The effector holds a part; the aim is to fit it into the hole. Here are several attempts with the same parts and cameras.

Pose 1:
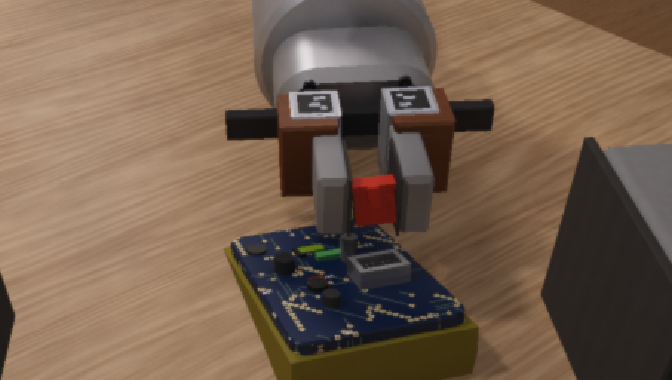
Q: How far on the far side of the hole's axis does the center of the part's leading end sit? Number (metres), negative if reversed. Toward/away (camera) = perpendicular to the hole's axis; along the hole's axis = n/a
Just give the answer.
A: -0.0013
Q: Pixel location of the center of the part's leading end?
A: [374, 220]

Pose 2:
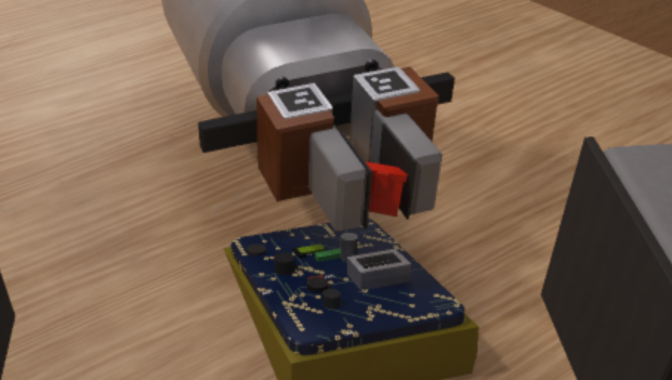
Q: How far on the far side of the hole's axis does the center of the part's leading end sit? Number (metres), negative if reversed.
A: -0.0047
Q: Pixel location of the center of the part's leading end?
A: [377, 209]

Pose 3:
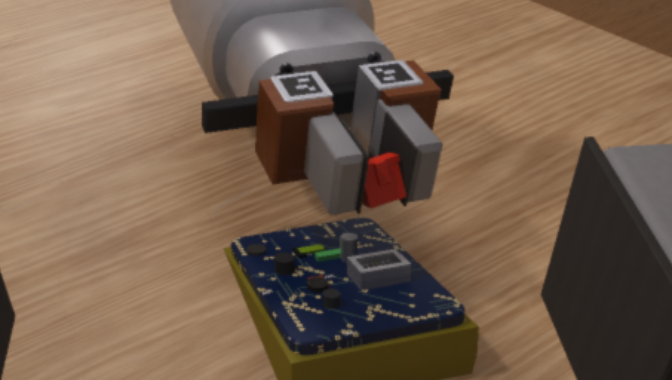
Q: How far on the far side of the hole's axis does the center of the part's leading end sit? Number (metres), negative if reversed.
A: 0.0014
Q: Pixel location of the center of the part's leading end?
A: [384, 201]

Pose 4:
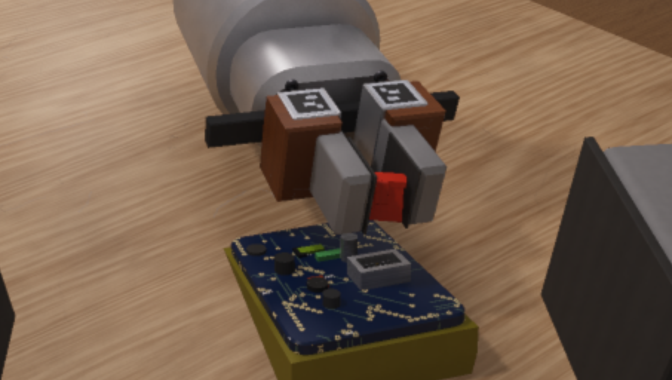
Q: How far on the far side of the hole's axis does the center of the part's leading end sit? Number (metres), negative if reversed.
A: -0.0023
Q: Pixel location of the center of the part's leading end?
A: [381, 217]

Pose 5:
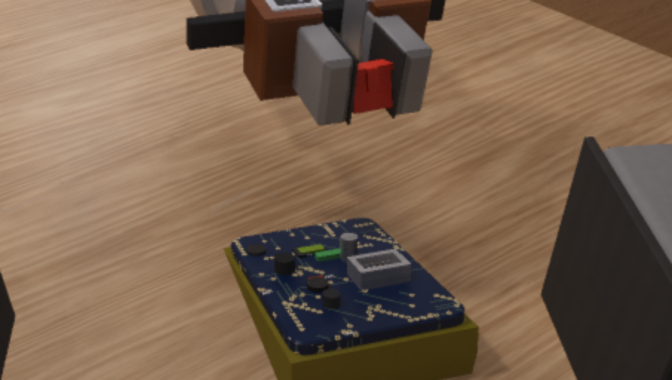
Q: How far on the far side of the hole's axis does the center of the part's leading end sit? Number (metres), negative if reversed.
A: 0.0030
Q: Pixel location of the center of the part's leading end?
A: [368, 108]

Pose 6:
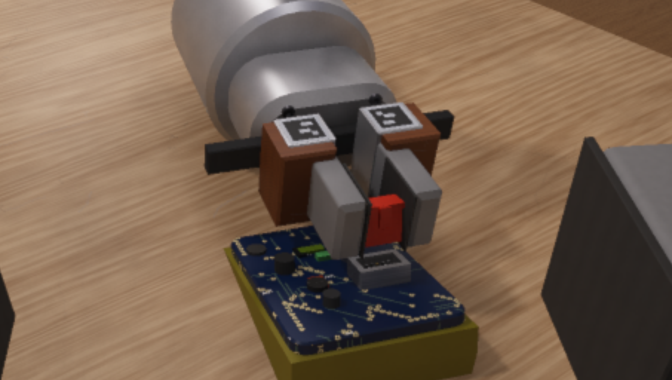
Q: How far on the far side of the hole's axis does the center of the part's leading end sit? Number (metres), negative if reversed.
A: 0.0000
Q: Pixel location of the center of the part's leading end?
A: [378, 240]

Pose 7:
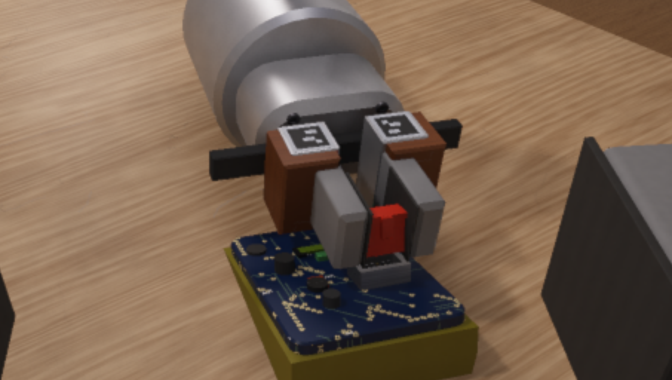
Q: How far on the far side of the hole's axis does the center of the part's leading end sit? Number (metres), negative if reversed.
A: -0.0018
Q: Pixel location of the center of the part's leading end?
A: [381, 250]
